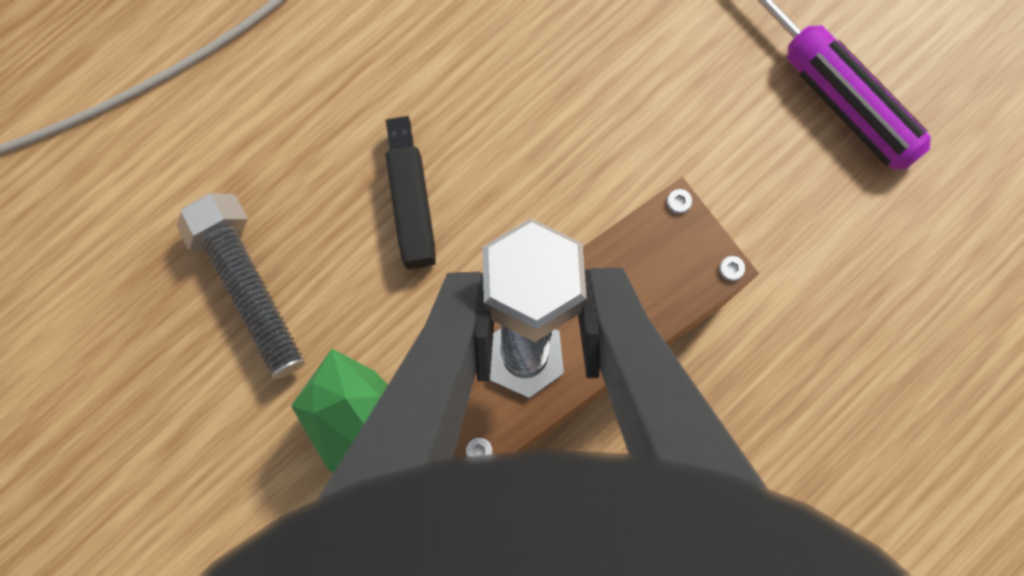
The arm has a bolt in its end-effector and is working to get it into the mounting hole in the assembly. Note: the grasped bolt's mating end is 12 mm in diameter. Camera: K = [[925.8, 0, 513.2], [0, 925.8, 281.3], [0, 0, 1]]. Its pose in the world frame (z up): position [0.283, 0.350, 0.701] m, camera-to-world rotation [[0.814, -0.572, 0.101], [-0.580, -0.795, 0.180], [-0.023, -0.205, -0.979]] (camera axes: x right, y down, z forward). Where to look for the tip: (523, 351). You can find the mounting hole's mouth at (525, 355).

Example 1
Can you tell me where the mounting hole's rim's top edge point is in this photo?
(525, 332)

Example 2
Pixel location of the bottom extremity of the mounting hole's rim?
(525, 378)

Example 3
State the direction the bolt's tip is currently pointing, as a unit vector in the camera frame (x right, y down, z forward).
[-0.02, 0.31, 0.95]

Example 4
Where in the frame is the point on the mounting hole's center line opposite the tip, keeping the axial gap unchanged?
(524, 344)

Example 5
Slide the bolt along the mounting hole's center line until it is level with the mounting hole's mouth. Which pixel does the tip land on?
(524, 361)

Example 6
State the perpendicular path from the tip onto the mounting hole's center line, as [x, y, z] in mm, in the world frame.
[1.0, 1.2, 0.0]

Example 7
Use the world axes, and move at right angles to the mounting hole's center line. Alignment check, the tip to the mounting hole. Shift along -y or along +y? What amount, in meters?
0.001 m +y

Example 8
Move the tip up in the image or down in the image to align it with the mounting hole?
up

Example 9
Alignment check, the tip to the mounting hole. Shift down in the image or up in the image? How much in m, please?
0.002 m up

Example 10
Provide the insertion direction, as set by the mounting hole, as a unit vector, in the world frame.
[0.00, 0.00, -1.00]

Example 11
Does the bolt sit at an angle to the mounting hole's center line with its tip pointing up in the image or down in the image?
down

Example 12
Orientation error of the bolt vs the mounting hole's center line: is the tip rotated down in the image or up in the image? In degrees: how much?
6.2° down

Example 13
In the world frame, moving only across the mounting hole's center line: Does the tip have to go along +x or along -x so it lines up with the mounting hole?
+x

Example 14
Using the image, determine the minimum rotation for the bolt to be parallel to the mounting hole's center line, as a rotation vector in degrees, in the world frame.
[4, -6, 0]
